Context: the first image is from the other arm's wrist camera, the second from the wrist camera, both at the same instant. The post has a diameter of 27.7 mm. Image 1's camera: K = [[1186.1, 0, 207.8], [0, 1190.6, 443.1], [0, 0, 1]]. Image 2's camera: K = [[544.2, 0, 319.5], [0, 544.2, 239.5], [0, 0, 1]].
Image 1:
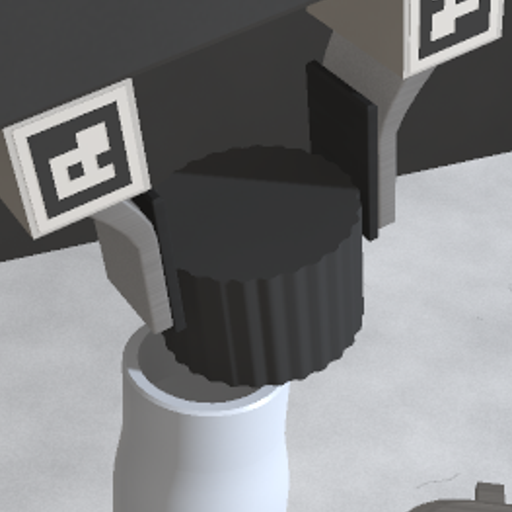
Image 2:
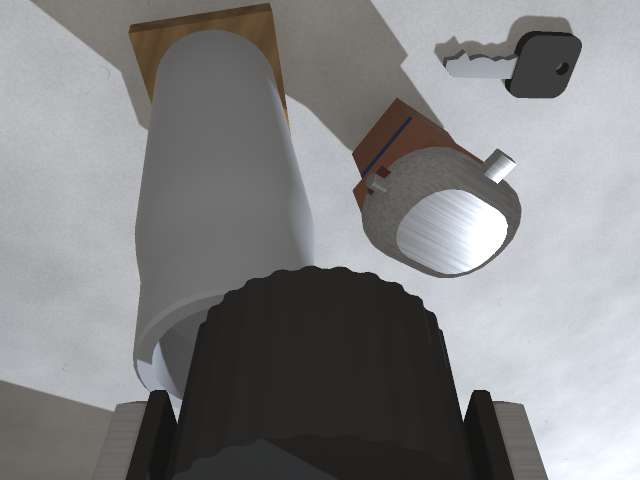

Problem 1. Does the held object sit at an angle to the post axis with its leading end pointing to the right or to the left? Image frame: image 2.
right
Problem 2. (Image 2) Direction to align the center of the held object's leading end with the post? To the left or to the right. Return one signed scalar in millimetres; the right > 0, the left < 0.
-11.6
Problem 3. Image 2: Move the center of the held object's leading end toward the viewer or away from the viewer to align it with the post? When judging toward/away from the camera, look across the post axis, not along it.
away
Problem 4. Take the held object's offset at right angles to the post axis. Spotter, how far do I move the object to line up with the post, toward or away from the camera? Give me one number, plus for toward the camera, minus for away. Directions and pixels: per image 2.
-1.7 mm
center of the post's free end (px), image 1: [207, 357]
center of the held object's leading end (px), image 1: [261, 315]
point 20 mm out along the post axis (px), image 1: [212, 253]
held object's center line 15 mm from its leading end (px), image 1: [254, 243]
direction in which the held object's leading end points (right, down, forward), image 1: [0.11, 0.67, 0.74]
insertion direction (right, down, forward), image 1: [-0.04, 0.73, 0.68]
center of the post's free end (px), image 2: [235, 360]
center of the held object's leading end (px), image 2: [320, 356]
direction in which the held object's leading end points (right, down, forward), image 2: [0.00, -0.64, 0.77]
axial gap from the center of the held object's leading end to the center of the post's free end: 3.1 mm
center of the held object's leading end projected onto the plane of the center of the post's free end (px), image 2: [316, 339]
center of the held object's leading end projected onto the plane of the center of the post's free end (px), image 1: [260, 330]
